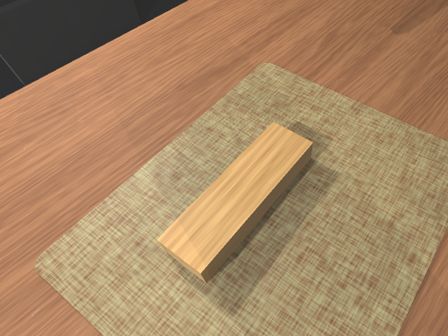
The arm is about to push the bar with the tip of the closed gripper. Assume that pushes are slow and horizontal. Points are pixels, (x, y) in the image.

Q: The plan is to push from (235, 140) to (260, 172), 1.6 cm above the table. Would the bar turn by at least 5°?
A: Yes
